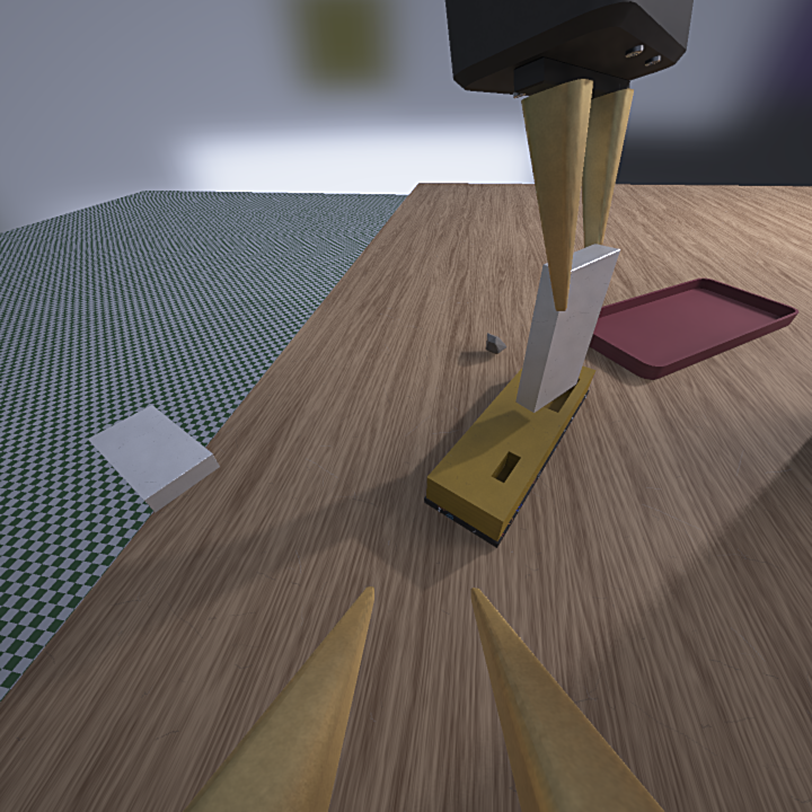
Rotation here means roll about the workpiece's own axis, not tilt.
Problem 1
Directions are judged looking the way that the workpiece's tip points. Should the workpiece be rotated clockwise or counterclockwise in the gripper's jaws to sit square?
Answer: Counterclockwise
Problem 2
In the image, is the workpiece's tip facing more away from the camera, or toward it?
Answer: Away
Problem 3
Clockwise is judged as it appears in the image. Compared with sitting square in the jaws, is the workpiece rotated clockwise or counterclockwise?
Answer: Clockwise
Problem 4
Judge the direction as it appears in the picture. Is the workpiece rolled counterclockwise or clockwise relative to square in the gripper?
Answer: Clockwise
